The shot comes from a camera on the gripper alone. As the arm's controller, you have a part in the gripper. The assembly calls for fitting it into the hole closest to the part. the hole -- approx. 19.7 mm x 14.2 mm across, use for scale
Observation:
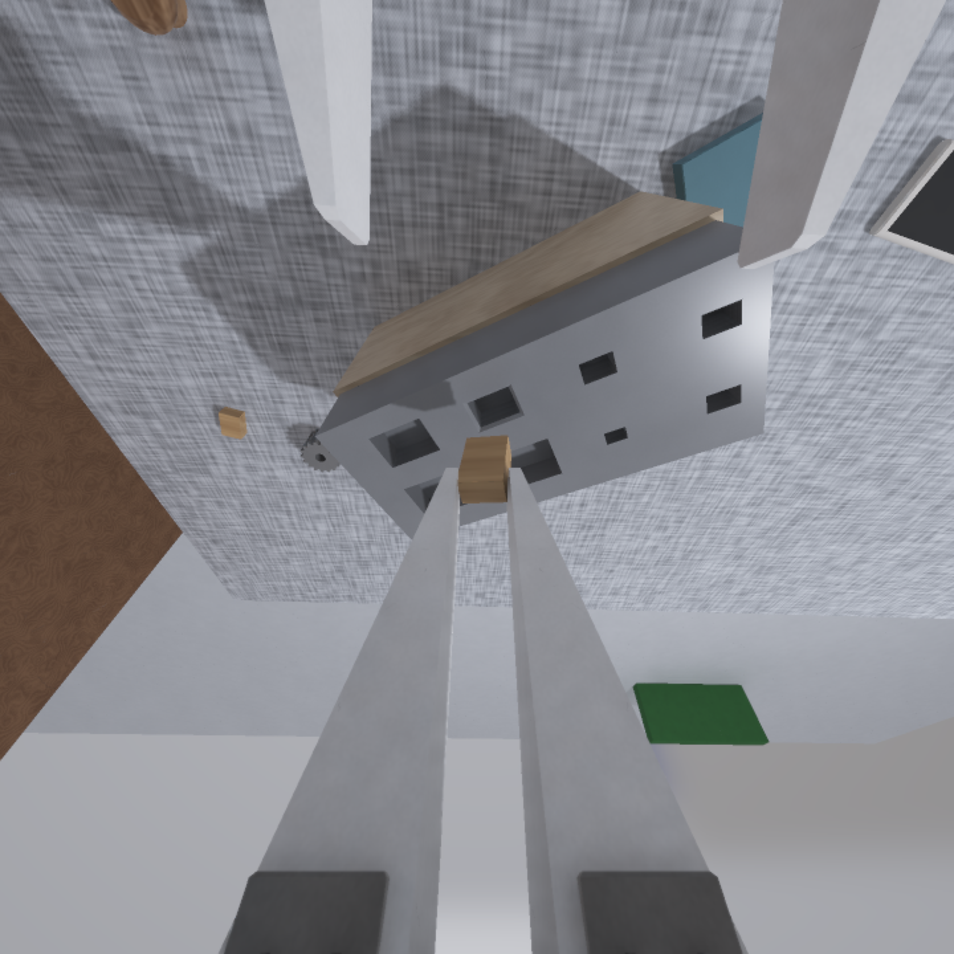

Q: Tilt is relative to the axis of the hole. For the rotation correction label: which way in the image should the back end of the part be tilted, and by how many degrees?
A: Right, 7°

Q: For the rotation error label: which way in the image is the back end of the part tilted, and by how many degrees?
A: Left, 7°

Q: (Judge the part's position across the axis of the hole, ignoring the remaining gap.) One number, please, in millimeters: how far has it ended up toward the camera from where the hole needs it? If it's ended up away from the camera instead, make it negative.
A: -1.6 mm

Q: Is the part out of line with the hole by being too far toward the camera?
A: No

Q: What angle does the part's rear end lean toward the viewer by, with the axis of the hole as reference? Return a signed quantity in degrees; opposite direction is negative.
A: -2

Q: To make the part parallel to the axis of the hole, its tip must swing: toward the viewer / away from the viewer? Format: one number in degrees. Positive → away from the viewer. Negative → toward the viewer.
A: 2

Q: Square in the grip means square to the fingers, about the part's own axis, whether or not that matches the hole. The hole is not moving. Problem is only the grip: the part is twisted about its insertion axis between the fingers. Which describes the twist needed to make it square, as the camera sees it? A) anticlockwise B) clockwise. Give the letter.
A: B

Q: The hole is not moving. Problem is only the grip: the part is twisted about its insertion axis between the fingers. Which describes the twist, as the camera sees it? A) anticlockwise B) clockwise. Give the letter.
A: A

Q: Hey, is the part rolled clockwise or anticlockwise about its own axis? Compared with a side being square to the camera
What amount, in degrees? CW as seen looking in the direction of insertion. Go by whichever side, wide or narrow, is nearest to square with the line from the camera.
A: 17 degrees anticlockwise

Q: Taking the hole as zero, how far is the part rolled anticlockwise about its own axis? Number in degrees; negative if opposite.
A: -15

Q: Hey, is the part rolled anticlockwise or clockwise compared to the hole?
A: clockwise
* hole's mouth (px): [494, 409]
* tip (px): [489, 447]
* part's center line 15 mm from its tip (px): [485, 473]
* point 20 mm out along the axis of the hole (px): [495, 435]
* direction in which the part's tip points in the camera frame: [0.12, -0.68, 0.72]
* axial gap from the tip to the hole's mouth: 25.2 mm
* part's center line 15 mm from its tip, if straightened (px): [490, 472]
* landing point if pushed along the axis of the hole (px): [488, 412]
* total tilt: 7 degrees
